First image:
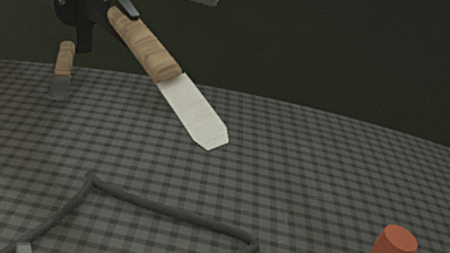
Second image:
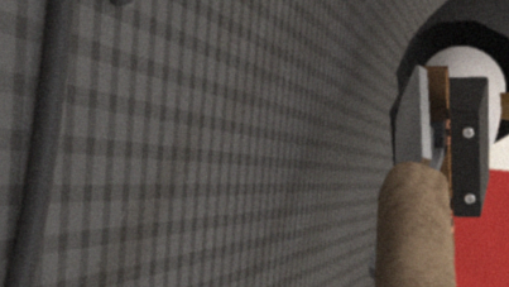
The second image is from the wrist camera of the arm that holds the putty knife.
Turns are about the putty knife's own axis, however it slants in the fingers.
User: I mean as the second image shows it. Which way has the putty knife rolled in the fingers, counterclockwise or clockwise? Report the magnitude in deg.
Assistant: 20° clockwise
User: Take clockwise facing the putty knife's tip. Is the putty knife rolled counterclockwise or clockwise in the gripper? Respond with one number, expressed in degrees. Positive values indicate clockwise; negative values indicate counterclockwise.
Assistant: -20
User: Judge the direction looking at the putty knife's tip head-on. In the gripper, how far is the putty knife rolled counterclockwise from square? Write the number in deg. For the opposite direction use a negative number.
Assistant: 20
